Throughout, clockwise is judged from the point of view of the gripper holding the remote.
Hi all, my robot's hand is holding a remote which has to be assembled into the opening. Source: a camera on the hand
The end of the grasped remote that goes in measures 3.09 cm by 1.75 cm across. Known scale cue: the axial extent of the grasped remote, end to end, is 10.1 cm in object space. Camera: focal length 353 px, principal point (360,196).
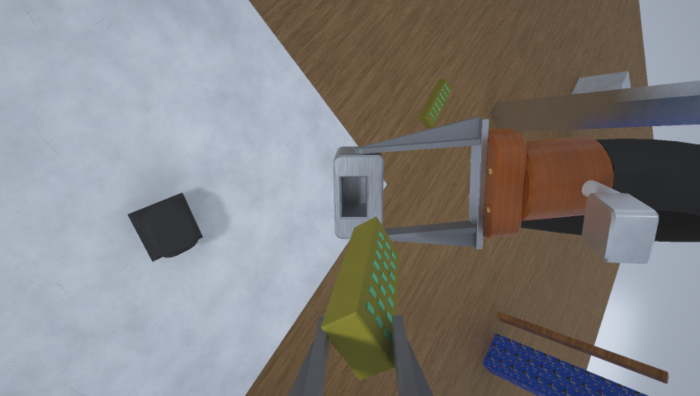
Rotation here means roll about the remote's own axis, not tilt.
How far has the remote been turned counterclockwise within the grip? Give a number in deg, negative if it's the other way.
31
